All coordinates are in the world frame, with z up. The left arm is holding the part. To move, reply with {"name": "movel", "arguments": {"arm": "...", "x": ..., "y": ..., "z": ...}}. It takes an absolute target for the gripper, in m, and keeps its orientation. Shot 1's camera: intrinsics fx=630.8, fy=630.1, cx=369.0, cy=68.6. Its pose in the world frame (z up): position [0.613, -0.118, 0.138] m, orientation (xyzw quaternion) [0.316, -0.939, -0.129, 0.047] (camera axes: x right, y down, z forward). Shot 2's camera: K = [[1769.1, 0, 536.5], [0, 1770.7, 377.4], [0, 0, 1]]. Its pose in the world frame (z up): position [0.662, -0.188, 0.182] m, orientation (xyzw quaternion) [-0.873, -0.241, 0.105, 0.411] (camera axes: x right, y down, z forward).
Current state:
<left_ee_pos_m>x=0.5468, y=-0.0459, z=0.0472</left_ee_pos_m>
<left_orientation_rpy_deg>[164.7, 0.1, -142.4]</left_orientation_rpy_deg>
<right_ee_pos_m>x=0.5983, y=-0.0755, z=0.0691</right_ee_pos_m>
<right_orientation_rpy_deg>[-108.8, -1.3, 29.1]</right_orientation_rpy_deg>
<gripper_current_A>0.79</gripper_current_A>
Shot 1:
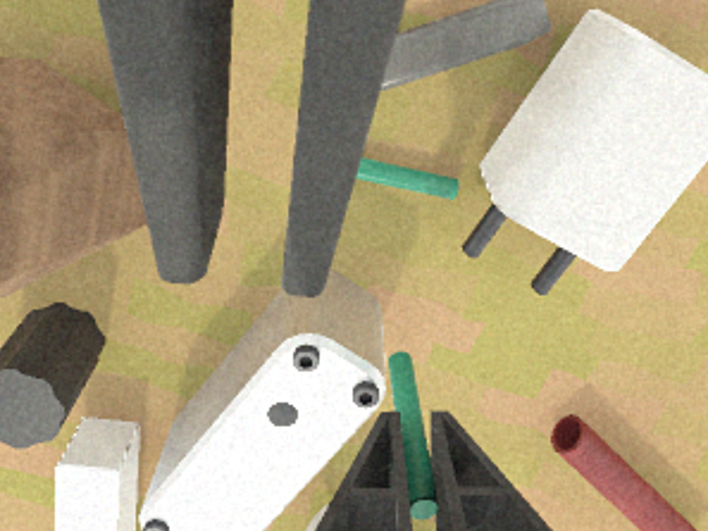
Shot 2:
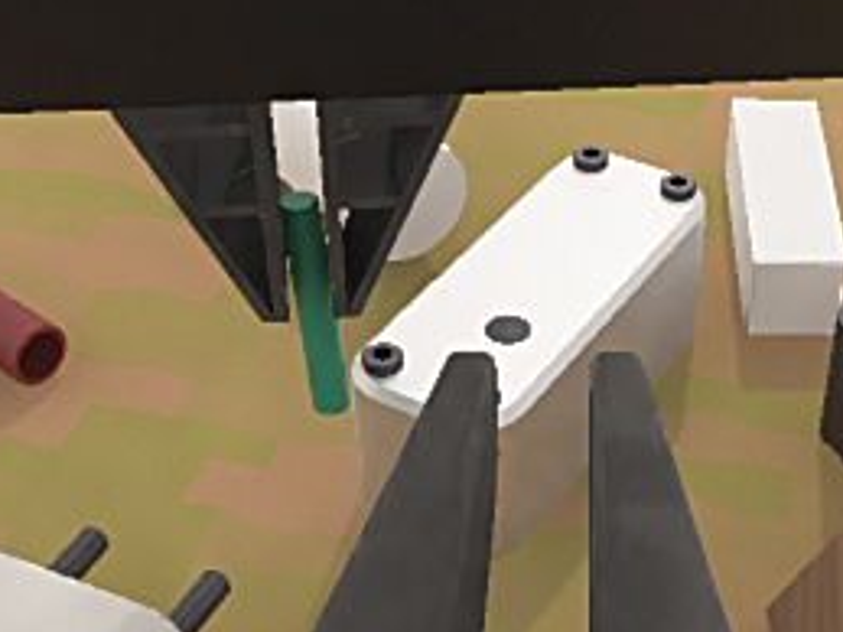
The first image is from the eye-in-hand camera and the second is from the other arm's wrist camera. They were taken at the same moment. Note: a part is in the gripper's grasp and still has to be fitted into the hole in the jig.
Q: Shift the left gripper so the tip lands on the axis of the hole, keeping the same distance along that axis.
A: {"name": "movel", "arguments": {"arm": "left", "x": 0.5578, "y": -0.0188, "z": 0.0472}}

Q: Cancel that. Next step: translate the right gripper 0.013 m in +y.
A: {"name": "movel", "arguments": {"arm": "right", "x": 0.5983, "y": -0.0625, "z": 0.0691}}
